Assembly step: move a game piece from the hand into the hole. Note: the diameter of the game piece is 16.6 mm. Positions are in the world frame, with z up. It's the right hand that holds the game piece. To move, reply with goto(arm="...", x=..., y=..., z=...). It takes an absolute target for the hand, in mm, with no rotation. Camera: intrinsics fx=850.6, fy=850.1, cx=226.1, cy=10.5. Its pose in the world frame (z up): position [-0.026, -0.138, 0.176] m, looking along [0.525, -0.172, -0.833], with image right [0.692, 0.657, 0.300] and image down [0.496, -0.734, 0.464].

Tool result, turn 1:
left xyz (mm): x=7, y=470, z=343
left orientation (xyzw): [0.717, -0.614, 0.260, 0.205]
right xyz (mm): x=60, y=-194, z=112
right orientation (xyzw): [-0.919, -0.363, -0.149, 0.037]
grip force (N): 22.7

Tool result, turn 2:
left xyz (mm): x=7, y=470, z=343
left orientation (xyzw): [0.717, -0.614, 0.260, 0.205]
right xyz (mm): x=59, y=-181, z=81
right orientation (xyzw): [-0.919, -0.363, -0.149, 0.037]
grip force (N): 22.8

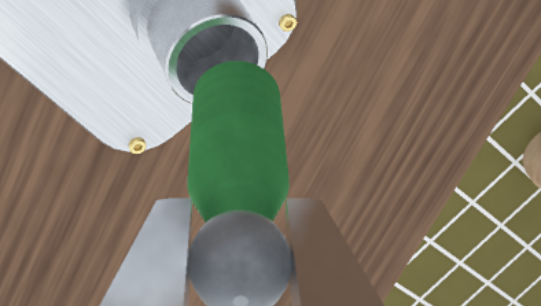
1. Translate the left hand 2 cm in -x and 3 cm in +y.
goto(arm="left", x=-13, y=500, z=343)

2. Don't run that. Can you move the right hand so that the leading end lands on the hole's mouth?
goto(arm="right", x=55, y=-179, z=74)

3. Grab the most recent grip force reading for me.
22.8 N

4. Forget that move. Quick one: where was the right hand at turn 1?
x=60, y=-194, z=112
